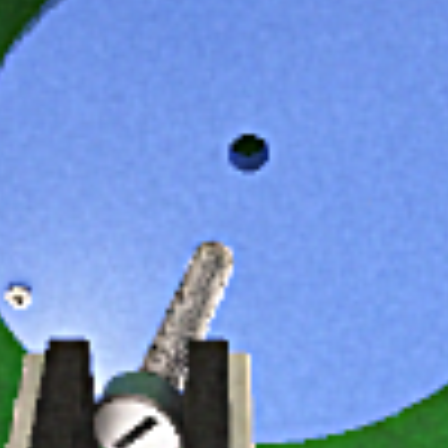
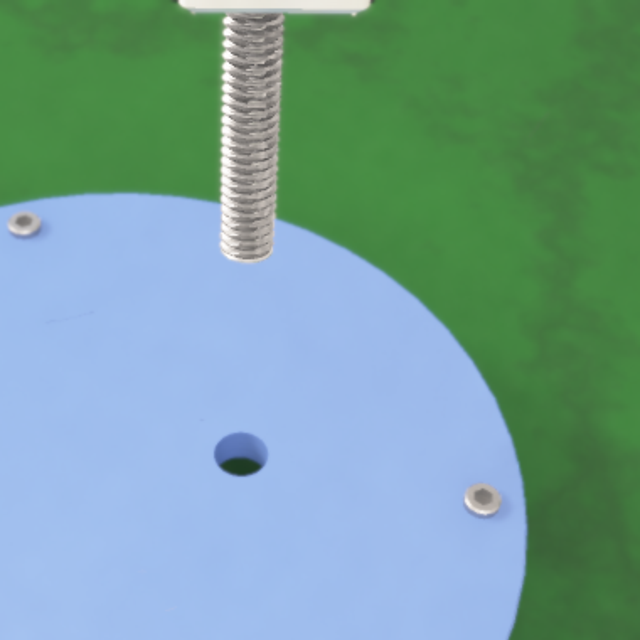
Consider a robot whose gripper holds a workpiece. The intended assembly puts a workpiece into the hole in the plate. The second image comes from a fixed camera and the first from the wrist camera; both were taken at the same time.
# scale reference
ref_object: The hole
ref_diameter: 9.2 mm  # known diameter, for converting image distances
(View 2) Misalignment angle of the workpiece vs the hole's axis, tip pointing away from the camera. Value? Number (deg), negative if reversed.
-14
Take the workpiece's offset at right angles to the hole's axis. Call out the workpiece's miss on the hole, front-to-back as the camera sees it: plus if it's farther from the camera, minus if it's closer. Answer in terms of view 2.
+7.7 mm
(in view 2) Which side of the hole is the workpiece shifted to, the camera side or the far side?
The far side, 7.7 mm.
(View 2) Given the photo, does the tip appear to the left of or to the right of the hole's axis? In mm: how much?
0.3 mm left
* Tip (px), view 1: x=214, y=257
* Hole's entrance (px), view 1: x=248, y=153
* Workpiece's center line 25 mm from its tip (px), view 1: x=180, y=334
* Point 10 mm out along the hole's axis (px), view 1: x=250, y=177
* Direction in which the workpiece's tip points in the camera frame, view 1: [0.25, -0.66, 0.71]
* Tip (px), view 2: x=246, y=251
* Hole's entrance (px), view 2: x=241, y=454
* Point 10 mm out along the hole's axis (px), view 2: x=242, y=418
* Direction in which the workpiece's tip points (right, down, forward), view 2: [-0.07, 0.79, 0.61]
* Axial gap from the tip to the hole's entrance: 40.5 mm
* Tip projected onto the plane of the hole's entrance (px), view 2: x=240, y=418
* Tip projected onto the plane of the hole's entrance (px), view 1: x=214, y=151
